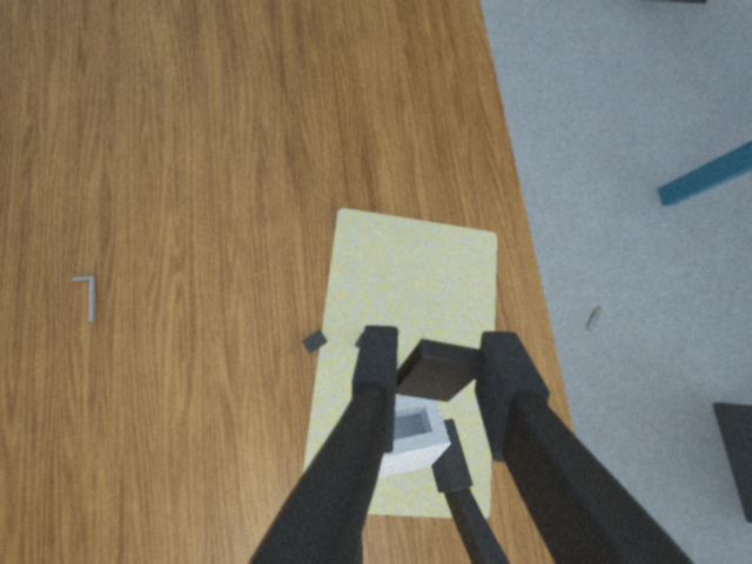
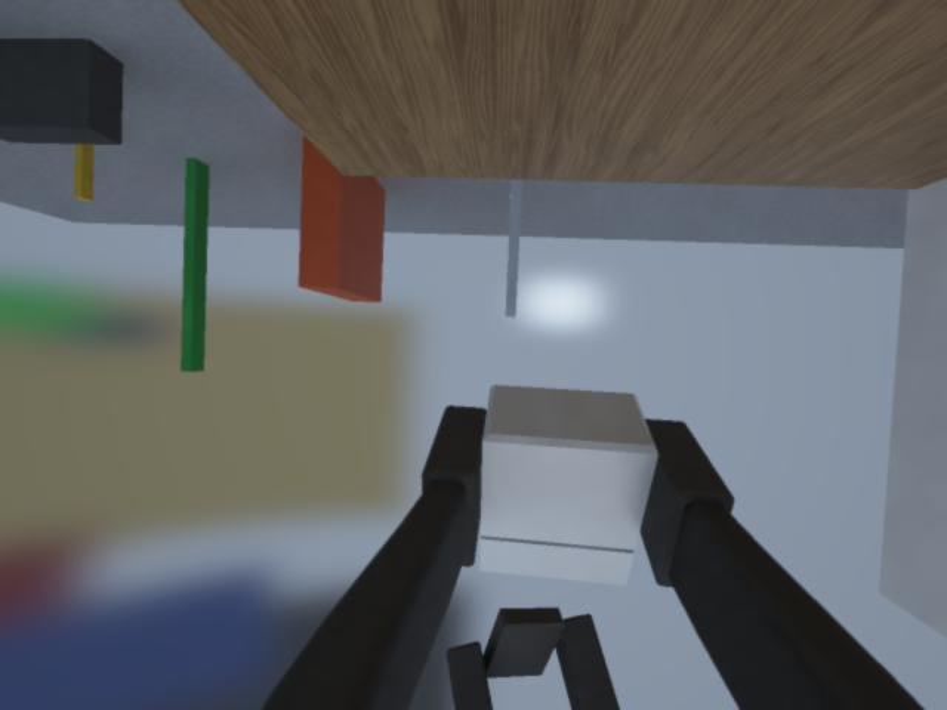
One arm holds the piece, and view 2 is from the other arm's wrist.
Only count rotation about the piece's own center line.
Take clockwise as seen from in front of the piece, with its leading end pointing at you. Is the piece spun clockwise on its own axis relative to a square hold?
yes
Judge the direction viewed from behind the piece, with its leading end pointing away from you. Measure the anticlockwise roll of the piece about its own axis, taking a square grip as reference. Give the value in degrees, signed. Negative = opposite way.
2
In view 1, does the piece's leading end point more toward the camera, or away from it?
away
